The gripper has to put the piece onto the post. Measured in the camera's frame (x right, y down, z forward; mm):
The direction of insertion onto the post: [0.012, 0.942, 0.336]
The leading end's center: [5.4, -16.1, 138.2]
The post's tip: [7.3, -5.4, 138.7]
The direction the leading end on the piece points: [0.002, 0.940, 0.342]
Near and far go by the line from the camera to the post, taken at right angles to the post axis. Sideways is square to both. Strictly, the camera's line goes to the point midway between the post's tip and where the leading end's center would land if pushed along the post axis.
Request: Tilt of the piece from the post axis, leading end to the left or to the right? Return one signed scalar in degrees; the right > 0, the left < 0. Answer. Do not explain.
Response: -1
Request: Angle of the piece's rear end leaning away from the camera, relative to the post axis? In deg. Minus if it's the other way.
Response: 0
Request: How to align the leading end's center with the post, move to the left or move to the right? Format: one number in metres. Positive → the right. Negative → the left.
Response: 0.0019
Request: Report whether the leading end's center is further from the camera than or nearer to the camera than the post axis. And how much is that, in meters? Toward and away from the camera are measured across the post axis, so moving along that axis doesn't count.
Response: 0.0030 m further
